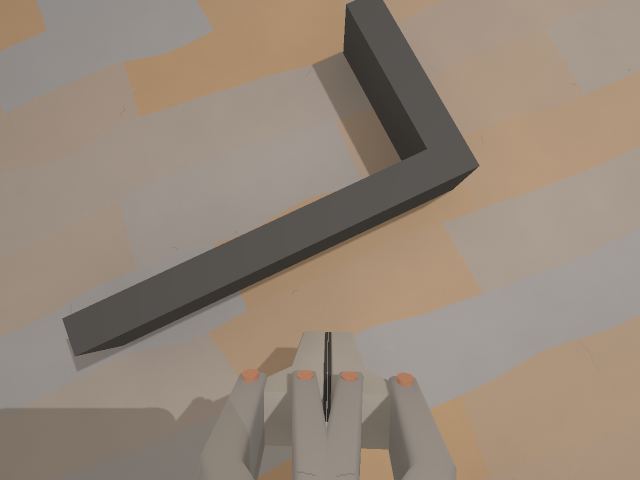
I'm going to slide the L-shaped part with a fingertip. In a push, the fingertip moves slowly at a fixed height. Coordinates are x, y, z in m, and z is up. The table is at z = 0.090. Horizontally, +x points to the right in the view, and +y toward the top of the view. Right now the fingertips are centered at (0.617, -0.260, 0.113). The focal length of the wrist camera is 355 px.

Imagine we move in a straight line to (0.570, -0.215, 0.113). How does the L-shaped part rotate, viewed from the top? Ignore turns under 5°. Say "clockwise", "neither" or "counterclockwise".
clockwise
